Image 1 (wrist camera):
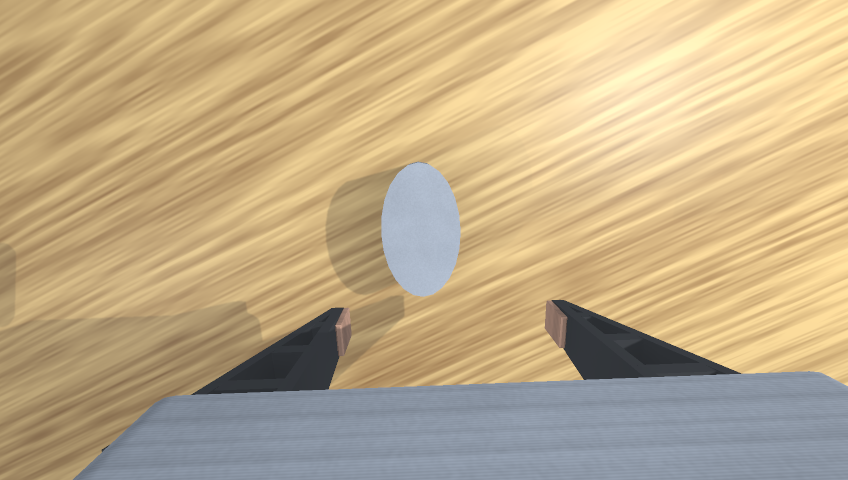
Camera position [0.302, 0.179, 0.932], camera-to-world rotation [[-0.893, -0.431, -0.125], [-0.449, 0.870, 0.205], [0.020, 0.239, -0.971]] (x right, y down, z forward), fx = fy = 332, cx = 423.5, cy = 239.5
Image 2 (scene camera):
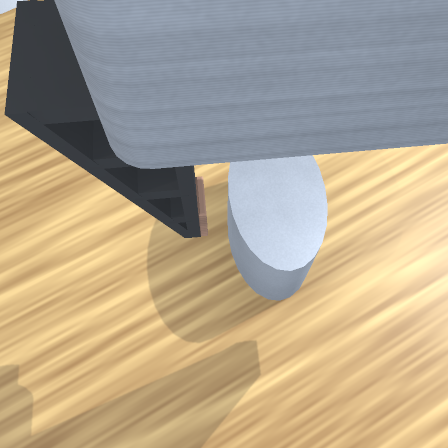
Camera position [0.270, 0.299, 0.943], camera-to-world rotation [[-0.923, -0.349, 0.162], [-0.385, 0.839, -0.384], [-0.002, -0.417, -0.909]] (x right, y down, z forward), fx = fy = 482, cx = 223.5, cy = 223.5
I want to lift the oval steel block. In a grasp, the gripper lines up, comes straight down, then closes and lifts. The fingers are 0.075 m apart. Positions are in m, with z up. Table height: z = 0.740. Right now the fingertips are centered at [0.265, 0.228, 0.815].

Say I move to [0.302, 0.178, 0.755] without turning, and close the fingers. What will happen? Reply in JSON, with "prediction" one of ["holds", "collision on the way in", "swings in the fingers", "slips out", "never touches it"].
{"prediction": "slips out"}
